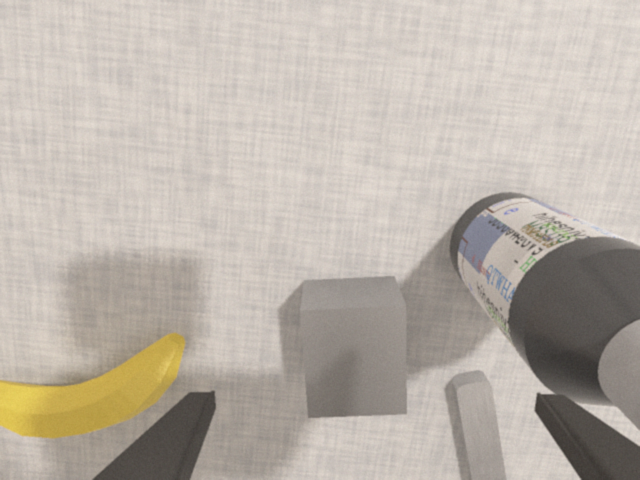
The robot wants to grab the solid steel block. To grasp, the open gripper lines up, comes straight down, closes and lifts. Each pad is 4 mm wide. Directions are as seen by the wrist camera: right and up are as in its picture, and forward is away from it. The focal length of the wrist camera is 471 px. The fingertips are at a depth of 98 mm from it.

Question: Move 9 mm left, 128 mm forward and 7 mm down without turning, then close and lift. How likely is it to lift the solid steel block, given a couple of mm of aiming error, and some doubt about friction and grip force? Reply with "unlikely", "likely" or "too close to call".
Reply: too close to call

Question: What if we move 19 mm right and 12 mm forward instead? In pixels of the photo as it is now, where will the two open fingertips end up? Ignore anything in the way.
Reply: (306, 381) and (591, 383)

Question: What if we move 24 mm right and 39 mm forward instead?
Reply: (326, 353) and (554, 354)

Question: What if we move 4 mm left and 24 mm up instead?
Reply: (197, 284) and (517, 285)

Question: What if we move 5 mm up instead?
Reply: (215, 376) and (535, 378)

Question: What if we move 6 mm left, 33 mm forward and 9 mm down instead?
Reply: (220, 392) and (459, 394)

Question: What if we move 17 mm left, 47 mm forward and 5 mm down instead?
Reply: (194, 363) and (410, 364)

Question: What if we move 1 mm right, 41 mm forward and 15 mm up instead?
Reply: (251, 300) and (475, 301)
